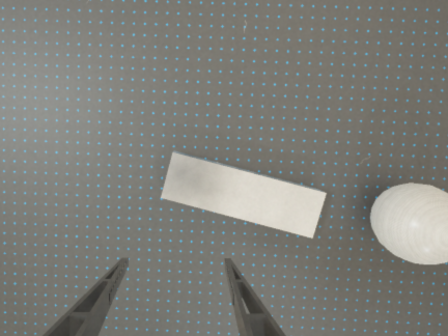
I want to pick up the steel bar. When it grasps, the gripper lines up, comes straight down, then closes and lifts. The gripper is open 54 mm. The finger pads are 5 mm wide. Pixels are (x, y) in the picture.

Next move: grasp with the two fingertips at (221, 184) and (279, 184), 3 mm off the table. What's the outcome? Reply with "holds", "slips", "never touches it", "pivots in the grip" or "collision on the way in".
collision on the way in
